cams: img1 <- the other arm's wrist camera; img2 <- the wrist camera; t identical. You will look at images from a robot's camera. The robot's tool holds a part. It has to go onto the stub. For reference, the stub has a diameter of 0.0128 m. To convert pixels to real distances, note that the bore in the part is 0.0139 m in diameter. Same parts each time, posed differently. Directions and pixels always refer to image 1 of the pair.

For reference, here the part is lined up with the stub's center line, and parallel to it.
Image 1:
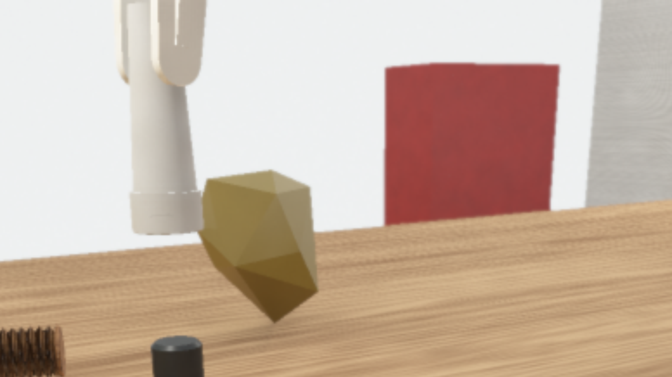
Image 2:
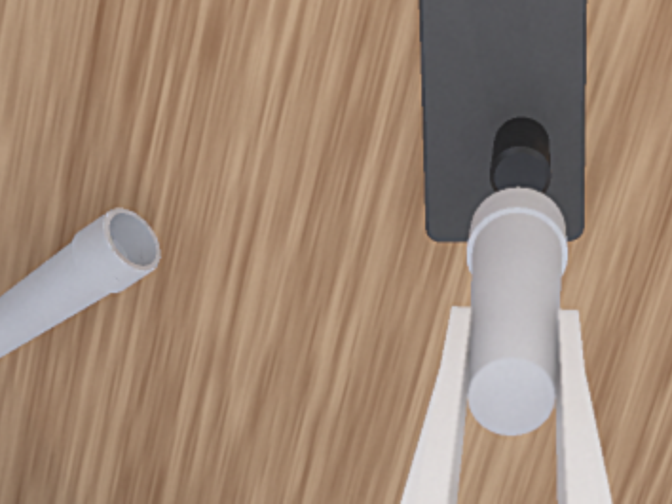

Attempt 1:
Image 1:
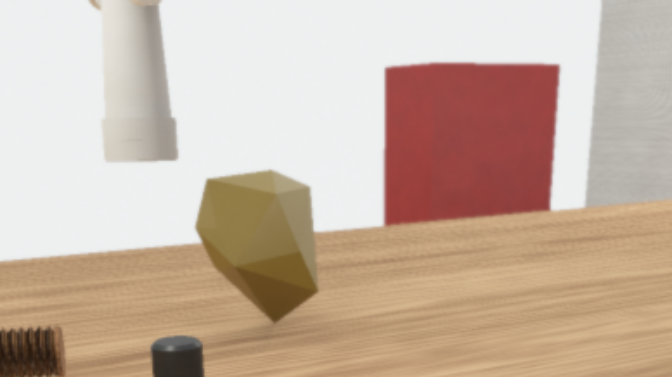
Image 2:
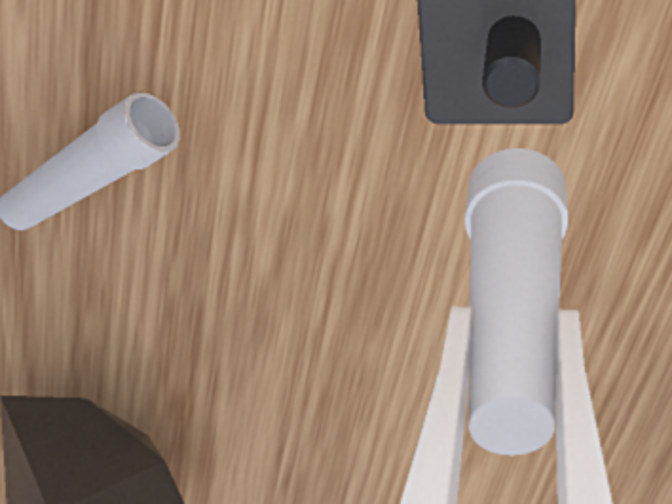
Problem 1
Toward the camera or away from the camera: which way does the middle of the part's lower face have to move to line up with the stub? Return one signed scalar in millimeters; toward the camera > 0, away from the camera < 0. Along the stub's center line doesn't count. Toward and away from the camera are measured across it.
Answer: -0.4
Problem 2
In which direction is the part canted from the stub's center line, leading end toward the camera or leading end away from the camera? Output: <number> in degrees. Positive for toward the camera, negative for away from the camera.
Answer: 1
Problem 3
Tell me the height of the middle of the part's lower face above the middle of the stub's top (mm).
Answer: 43.1 mm

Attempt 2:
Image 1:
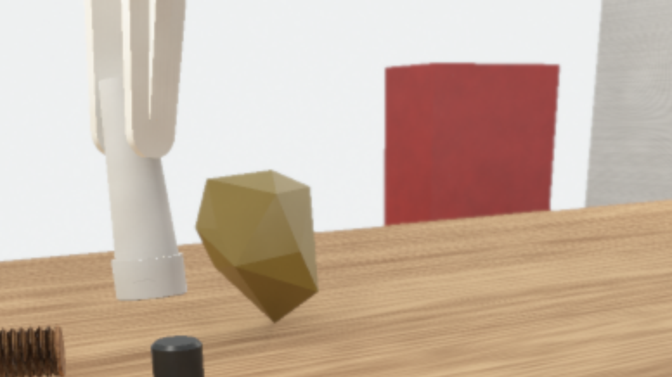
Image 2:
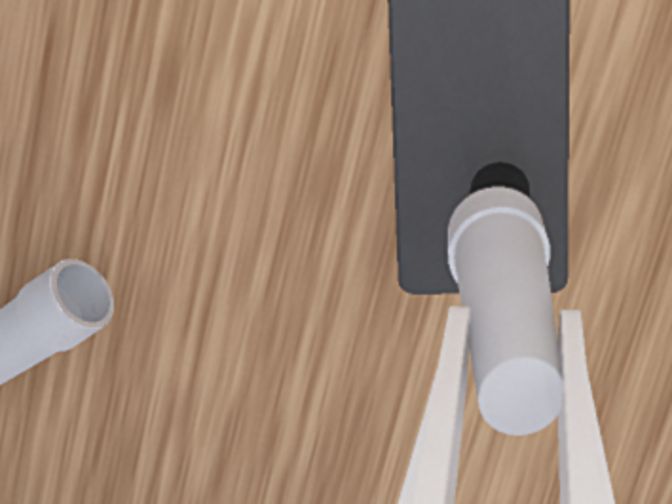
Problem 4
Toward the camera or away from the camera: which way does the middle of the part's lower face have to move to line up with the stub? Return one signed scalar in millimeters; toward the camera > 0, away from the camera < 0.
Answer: -2.9
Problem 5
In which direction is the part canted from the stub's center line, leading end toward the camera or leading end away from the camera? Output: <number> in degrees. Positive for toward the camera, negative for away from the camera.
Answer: 5
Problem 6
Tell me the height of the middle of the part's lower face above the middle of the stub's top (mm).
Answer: 12.0 mm

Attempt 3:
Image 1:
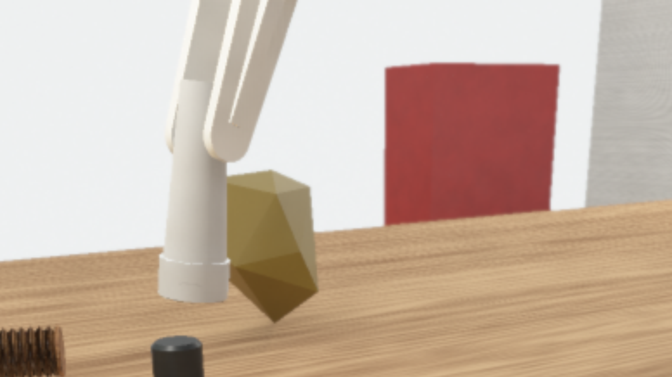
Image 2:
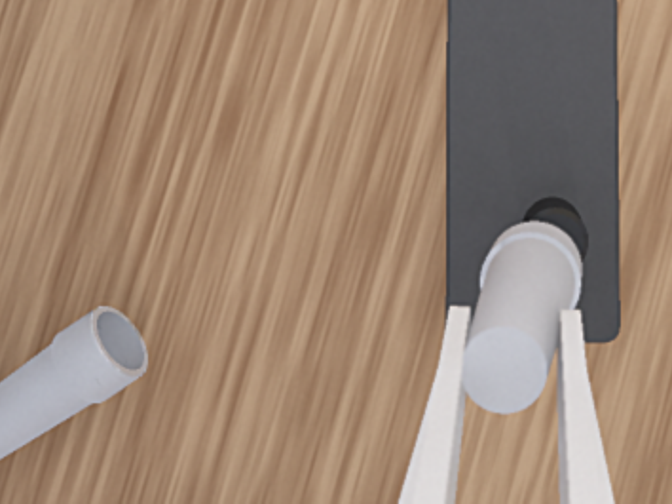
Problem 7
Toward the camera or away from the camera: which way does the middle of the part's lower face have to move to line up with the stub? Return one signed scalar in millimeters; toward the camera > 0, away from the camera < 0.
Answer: -1.6
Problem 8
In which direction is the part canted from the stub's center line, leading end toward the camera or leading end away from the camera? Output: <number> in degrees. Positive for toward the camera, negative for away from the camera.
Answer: -2
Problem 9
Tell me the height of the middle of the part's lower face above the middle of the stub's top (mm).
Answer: 11.3 mm

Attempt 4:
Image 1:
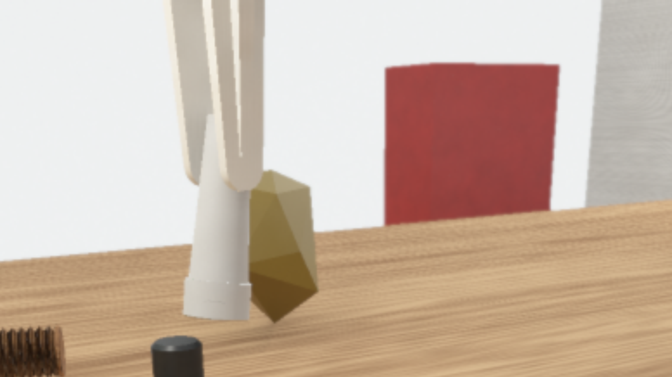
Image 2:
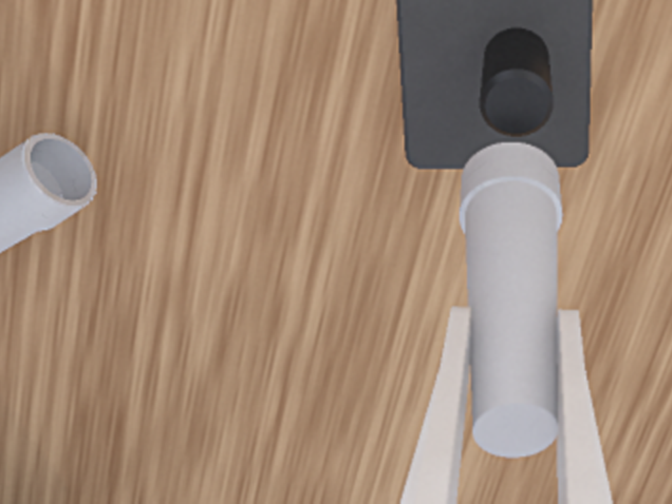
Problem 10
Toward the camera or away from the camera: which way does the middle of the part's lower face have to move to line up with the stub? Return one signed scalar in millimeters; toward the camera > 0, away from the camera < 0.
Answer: 6.6
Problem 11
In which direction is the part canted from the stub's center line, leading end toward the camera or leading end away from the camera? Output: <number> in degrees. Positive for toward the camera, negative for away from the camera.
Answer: 7
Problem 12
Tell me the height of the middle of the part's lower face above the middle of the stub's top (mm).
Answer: 4.0 mm

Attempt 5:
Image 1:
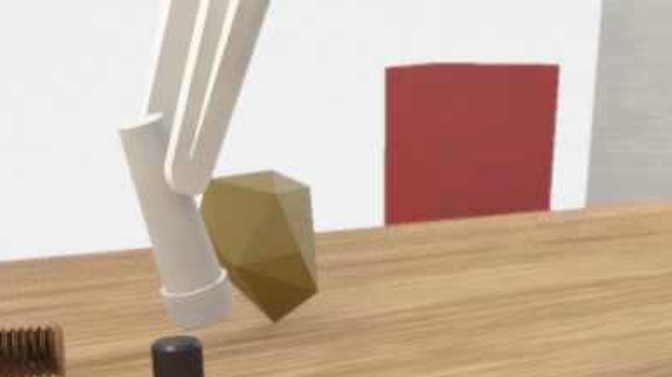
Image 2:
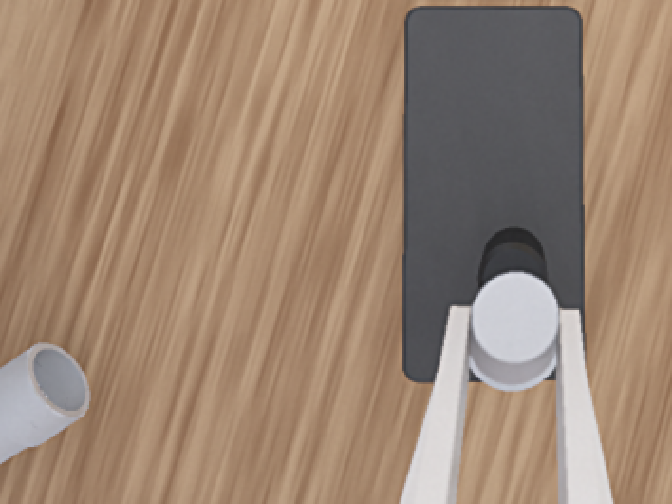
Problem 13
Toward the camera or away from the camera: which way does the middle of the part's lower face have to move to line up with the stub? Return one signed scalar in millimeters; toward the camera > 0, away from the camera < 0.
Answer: 5.8
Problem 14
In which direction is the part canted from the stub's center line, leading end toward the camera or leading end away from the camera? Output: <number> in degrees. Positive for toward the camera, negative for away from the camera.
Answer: -10
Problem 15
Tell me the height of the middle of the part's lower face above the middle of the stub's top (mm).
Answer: 5.1 mm
